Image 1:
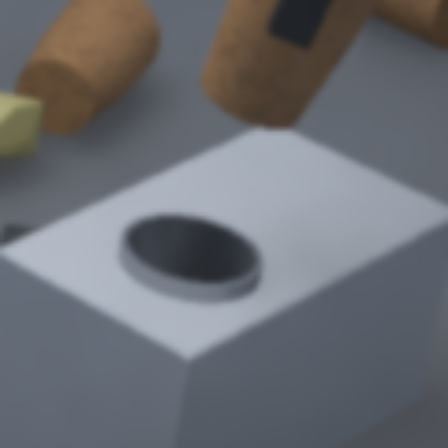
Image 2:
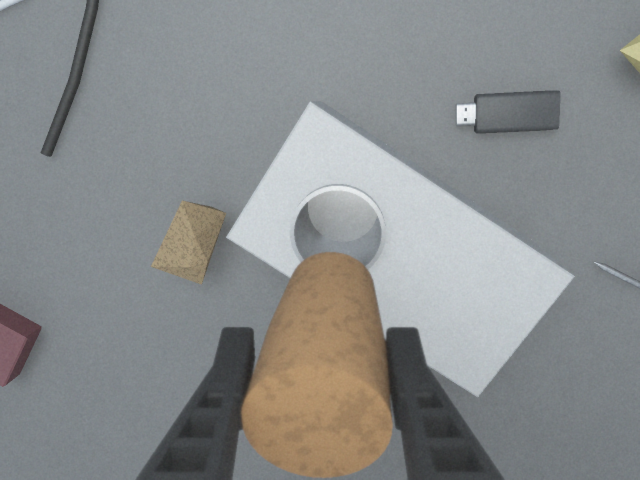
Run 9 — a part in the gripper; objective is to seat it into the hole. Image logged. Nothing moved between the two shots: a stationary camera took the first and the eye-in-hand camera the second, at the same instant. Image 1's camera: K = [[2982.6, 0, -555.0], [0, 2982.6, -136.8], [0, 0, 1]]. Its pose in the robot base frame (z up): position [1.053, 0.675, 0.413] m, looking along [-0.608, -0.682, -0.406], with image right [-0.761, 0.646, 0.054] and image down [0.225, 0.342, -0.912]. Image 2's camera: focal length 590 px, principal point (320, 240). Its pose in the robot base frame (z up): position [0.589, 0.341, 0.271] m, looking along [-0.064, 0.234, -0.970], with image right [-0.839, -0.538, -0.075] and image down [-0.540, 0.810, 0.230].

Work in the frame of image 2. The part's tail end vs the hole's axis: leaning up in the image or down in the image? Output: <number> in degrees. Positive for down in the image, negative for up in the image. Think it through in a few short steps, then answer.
Leading end at (331, 288)
30 mm back along its center line: (322, 369)
If it were straight, that would be at (323, 336)
The difference has a component of 35.6 px down in the image
At about 4.65 px/mm, that's 35.6 / 4.65 = 7.7 mm
Its tail end leans asin(7.7 / 30) = 15° that way, so its leading end points up in the image
=> 15
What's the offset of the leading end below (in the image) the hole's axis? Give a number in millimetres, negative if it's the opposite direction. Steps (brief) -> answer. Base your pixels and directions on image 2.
Leading end at (331, 288), hole at (337, 233)
Gap along the axis ≈ 36.5 mm
Pushed straight in, it lands at (338, 251)
Its miss has a component of 18.2 px down in the image
Scale that way ≈ 3.18 px/mm
Offset = 18.2 / 3.18 = 5.7 mm
=> 5.7
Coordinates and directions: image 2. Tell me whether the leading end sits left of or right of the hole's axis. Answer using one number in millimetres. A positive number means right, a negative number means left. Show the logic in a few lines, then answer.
Leading end at (331, 288), hole at (337, 233)
Gap along the axis ≈ 36.5 mm
Pushed straight in, it lands at (338, 251)
Its miss has a component of 1.0 px right
Scale that way ≈ 3.27 px/mm
Offset = 1.0 / 3.27 = 0.3 mm
=> 0.3
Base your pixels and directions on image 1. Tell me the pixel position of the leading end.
(248, 99)
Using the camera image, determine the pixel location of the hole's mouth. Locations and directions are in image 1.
(191, 249)
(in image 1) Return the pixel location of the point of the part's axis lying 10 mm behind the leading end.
(269, 60)
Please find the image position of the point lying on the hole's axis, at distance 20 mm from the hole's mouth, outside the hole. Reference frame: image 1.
(206, 165)
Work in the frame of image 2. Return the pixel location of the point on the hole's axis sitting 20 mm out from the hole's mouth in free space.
(334, 249)
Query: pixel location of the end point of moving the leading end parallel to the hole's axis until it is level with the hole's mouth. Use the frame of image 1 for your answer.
(219, 253)
